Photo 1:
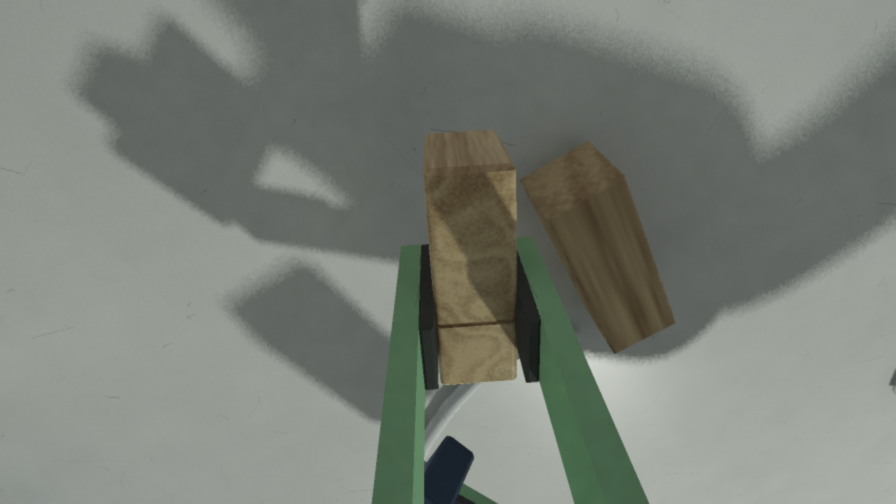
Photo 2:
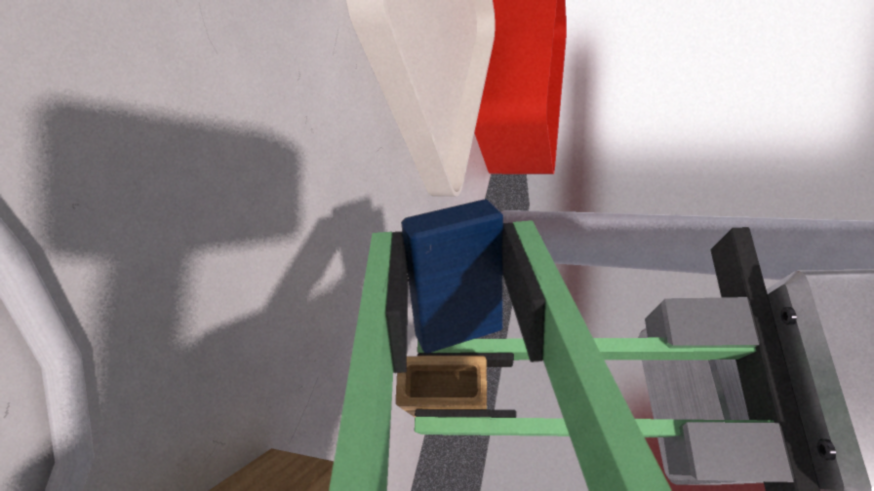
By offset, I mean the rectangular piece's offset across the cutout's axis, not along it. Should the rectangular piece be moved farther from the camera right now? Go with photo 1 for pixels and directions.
Yes
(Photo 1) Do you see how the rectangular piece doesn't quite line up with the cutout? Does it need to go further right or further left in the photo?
It needs to go further right.
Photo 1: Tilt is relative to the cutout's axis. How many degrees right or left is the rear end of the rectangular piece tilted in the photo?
33° left.
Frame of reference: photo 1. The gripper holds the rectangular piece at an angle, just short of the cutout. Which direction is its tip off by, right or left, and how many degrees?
Right, 33 degrees
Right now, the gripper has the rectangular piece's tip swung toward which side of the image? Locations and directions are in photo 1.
Right
